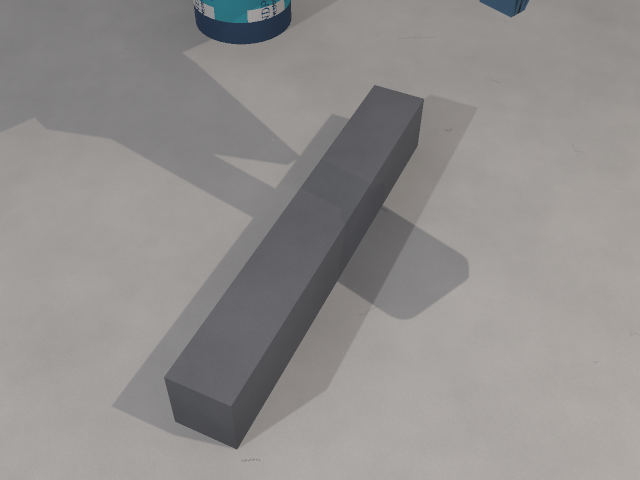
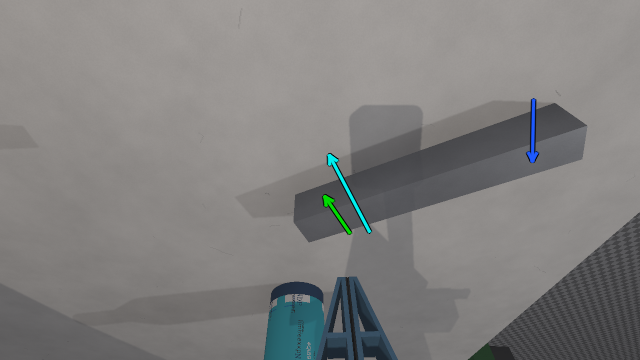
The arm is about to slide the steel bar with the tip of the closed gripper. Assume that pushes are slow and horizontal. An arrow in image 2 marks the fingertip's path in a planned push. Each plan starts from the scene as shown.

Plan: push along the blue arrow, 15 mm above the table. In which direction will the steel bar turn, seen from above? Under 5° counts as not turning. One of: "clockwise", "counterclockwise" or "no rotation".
clockwise

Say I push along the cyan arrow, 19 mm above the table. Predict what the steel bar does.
It slides, and turns clockwise by about 40° (seen from above).
